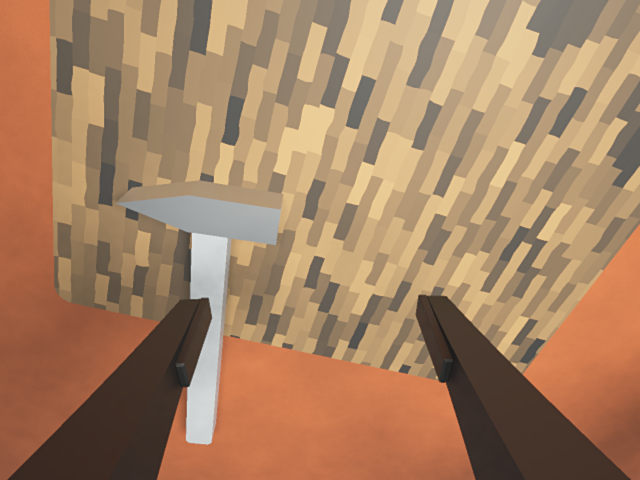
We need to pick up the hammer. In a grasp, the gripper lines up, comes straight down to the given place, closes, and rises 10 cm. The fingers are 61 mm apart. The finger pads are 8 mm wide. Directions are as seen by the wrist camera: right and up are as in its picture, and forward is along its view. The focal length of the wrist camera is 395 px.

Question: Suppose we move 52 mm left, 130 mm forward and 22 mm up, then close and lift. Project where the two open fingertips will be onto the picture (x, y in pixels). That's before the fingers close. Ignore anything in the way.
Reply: (185, 236) and (283, 235)

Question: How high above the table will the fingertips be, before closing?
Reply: 10 mm

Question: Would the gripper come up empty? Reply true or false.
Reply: false
